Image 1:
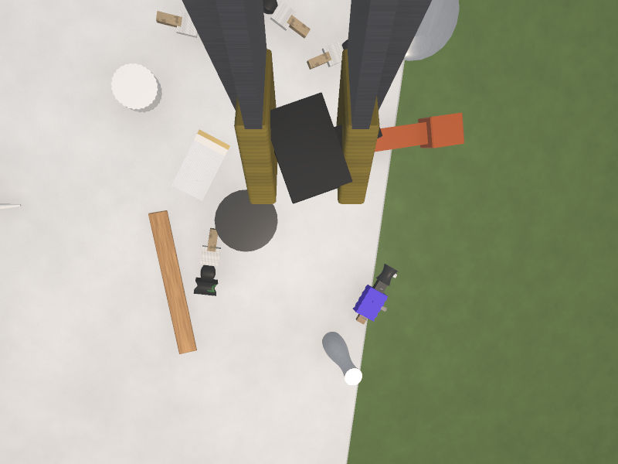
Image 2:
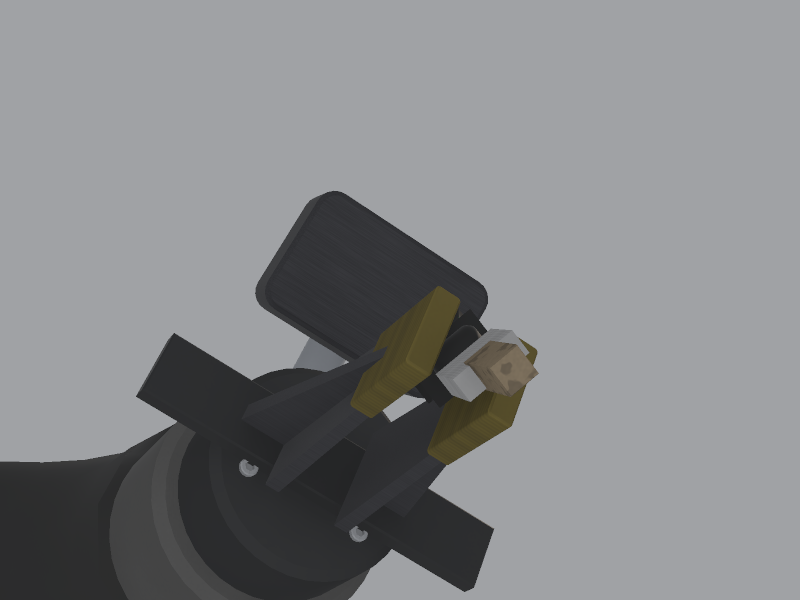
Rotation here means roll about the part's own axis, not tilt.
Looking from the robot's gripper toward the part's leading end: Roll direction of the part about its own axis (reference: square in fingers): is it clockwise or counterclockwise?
Counterclockwise
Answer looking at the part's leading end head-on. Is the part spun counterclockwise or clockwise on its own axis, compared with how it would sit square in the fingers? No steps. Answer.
Clockwise
